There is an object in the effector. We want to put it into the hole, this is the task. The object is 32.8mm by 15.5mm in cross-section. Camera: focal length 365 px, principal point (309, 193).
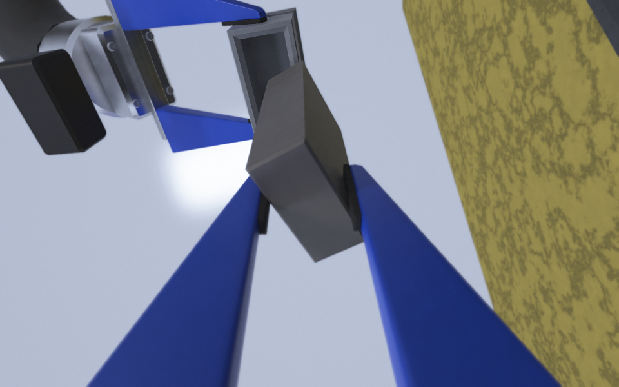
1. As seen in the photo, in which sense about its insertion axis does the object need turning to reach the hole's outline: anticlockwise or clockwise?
clockwise
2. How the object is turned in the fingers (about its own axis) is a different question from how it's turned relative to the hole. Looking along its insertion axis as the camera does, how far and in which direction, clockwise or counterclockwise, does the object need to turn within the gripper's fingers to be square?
It needs to turn 27° clockwise in the fingers.
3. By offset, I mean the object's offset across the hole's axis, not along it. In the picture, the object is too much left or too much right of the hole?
Too much right
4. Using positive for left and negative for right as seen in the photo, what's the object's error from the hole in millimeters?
-15.3 mm
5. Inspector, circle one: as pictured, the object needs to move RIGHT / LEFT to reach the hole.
Left
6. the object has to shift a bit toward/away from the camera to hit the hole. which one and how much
toward, 5.9 mm
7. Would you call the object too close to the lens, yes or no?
No
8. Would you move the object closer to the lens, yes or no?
Yes
